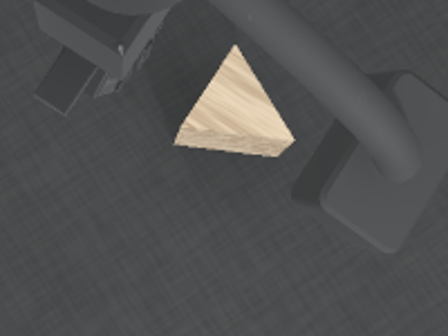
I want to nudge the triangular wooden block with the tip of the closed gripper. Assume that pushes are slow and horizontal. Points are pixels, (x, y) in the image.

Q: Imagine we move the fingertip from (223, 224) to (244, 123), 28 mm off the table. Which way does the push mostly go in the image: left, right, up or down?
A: up

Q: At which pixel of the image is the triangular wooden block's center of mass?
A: (230, 113)

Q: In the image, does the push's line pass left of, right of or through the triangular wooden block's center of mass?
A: Right of it

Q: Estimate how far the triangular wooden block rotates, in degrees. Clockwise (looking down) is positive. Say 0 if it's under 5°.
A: -29
